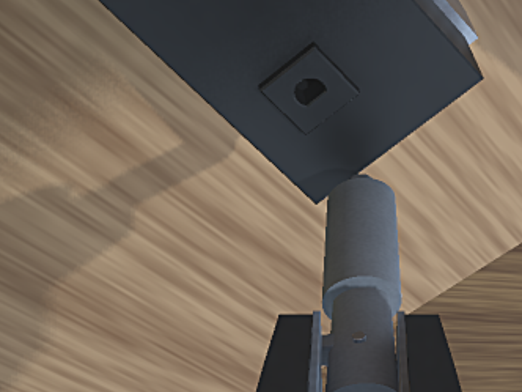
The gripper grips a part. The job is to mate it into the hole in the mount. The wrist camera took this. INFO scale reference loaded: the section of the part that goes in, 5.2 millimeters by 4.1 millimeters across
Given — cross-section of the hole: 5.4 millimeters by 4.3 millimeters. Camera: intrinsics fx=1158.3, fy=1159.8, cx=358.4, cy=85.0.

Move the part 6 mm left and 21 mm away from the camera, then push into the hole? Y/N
No. That move goes the wrong way. Tilt the part's tail end 6° right and 7° away from the camera, pivoting on its tip. Twist it 32° counterclockwise, as seen from its tail end. Move the part 6 mm left and 21 mm towards the camera. Then push it straight in.
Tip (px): x=361, y=185
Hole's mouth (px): x=310, y=93
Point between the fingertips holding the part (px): x=358, y=351
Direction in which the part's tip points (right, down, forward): [0.00, -0.39, 0.92]
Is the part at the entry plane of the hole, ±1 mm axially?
Yes
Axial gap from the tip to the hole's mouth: 1 mm
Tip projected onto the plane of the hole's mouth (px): x=360, y=182
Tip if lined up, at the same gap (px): x=310, y=95
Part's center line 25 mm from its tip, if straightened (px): x=380, y=270
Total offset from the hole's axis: 21 mm
